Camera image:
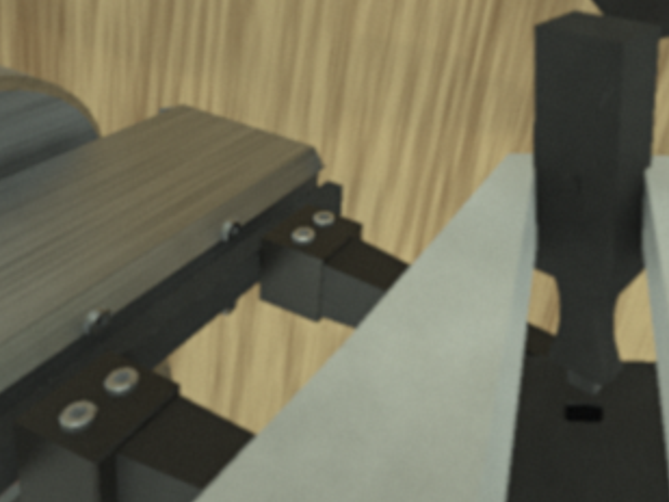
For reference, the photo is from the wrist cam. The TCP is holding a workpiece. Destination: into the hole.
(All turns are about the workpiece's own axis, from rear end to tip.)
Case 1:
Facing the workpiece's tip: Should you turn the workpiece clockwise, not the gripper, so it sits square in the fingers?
Yes

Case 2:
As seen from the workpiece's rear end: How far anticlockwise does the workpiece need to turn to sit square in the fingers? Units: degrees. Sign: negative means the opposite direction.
32
